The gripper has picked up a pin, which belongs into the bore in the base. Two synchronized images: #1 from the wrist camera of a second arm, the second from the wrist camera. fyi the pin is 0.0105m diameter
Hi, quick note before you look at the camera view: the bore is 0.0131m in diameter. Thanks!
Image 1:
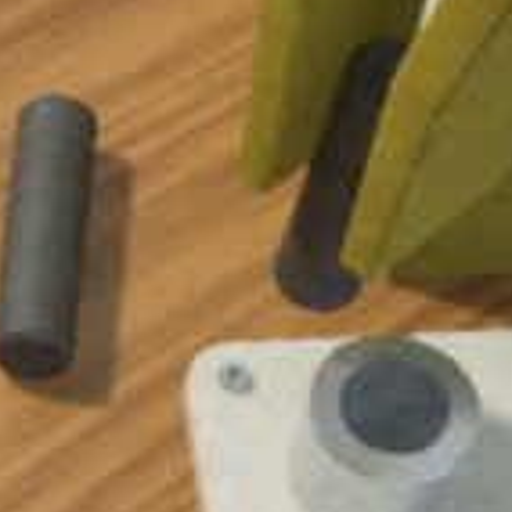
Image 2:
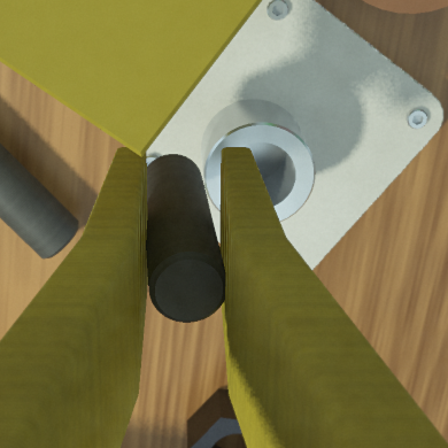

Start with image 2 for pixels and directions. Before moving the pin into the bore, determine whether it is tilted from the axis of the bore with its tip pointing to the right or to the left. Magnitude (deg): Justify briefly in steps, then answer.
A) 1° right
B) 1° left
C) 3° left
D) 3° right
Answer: Tip at (171, 180)
30 mm back along its center line: (184, 263)
If it were straight, that would be at (172, 264)
The difference has a component of 12.3 px to the right
At about 7.19 px/mm, that's 12.3 / 7.19 = 1.7 mm
Its rear end leans asin(1.7 / 30) = 3° that way, so its tip points to the left
Answer: C
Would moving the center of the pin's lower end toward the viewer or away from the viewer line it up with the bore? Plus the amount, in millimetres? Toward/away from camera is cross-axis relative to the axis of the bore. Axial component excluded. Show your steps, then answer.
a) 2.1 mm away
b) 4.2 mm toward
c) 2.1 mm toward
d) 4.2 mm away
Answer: Image 2: tip at (171, 180), bore at (259, 176)
Image 1: tip at (316, 277), bore at (394, 406)
Let g be the gap along the axis, d the offset away from image 2's camera, and s the offset to the right in image 2
s ≈ -15.6 mm
In image 2 it looks -3.1 mm out along the axis: 0.39 g + 0.91 d + 0.12 s = -3.1
In image 1 it looks 10.9 mm out along the axis: 0.57 g - 0.78 d - 0.25 s = 10.9
Solving: g = 6.6 mm, d = -4.2 mm
Answer: d
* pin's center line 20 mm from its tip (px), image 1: (356, 175)
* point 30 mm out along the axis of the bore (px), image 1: (452, 250)
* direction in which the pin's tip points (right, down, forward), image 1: [-0.08, 0.41, 0.91]
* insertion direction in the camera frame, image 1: [-0.03, 0.44, 0.90]
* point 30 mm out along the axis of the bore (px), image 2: (280, 254)
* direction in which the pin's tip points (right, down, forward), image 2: [-0.07, -0.28, 0.96]
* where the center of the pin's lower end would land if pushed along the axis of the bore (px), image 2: (171, 166)
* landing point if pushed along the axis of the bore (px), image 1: (306, 310)
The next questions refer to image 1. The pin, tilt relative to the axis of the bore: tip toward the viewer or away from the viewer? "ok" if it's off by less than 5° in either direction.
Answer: ok
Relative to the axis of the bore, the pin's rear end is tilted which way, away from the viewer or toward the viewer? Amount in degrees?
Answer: toward, 1°
